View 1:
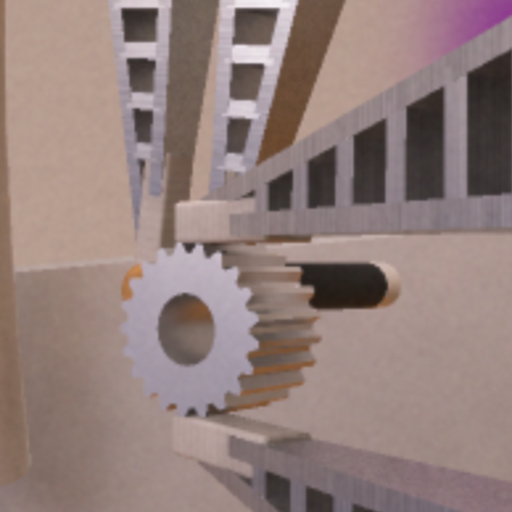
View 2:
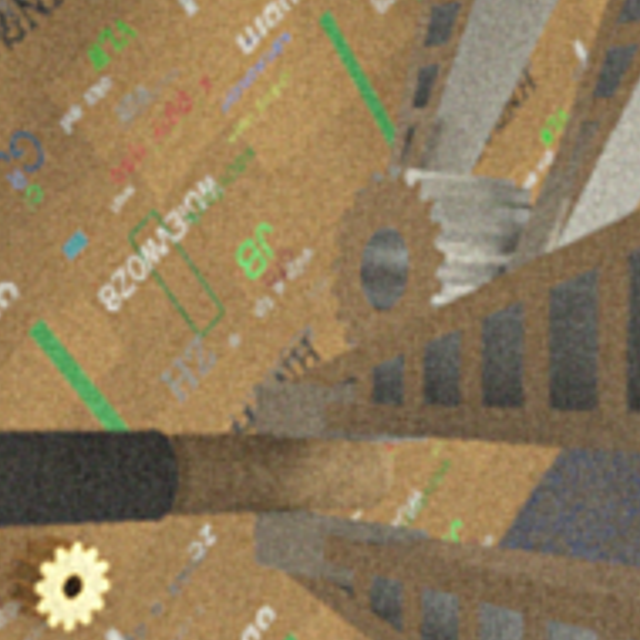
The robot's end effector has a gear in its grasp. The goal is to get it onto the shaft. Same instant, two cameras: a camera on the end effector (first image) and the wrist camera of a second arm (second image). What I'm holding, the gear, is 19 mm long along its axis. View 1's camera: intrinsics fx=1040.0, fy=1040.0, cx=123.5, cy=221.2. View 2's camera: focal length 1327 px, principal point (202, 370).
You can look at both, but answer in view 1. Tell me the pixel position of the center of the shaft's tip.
(136, 291)
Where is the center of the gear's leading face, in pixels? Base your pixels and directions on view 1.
(250, 325)
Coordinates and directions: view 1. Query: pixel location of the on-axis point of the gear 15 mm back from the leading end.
(201, 328)
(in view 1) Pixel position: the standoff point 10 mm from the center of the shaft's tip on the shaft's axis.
(103, 291)
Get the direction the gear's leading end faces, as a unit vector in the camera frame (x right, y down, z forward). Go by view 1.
[0.66, 0.03, 0.75]
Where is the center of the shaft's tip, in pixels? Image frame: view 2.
(378, 469)
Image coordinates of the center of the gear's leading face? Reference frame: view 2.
(383, 268)
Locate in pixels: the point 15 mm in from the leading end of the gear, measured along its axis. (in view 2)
(467, 273)
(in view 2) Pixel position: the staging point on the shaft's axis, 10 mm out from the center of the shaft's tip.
(435, 468)
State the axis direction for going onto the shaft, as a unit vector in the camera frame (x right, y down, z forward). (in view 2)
[-0.90, -0.01, -0.45]
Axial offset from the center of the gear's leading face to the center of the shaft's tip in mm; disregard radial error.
1.4 mm
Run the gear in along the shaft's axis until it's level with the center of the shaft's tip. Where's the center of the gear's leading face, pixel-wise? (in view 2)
(376, 268)
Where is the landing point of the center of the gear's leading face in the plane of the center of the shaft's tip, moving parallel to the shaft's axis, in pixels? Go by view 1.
(255, 324)
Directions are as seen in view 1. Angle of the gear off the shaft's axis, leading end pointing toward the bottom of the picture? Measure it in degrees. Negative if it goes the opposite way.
0
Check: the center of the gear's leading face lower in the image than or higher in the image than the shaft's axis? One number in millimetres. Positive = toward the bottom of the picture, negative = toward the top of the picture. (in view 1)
7.5
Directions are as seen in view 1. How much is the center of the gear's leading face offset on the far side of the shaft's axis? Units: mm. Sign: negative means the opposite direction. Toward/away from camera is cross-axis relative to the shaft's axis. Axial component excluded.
-28.1
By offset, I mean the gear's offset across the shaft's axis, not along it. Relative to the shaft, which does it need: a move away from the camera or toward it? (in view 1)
away
